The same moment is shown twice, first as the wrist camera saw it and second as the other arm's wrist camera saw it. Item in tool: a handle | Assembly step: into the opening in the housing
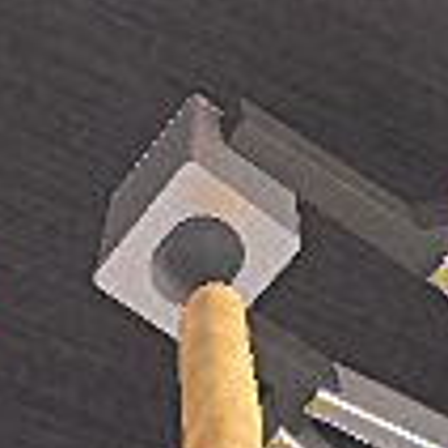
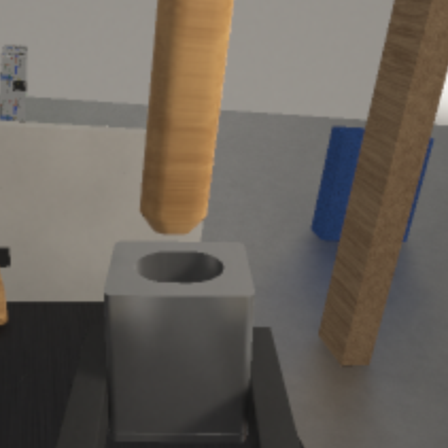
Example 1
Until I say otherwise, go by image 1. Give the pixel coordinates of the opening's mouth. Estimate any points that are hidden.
[196, 262]
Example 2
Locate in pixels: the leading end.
[209, 310]
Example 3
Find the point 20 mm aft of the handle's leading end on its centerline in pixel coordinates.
[214, 356]
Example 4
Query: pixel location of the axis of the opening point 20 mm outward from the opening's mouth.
[193, 310]
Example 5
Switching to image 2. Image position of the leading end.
[171, 228]
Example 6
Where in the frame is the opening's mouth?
[179, 266]
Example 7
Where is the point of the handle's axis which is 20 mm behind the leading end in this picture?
[180, 140]
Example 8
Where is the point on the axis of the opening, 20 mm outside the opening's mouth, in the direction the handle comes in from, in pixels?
[180, 184]
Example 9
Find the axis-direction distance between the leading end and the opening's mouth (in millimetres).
11.5
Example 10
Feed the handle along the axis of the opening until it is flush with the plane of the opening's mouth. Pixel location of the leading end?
[171, 275]
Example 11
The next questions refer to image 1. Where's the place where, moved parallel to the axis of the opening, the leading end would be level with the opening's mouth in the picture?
[210, 282]
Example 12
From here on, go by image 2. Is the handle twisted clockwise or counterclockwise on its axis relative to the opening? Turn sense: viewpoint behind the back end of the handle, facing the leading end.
Counterclockwise
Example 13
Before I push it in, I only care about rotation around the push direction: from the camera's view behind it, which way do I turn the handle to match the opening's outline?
Clockwise
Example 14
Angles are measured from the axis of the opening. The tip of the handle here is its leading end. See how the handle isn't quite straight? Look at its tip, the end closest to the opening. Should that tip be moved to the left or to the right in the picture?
Right
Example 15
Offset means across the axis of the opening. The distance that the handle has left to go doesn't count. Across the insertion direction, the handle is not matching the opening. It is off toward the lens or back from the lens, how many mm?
Toward the lens, 4.9 mm.
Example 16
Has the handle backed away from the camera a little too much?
No
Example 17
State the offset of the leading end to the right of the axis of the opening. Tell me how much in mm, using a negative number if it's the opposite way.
-1.9
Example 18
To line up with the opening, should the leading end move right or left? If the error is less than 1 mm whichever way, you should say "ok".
Right
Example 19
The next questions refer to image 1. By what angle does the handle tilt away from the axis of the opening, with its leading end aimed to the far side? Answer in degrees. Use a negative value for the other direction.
+4.4
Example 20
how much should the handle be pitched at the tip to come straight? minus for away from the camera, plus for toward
+4.4°
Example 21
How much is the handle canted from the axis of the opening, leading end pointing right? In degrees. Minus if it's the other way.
-3.2
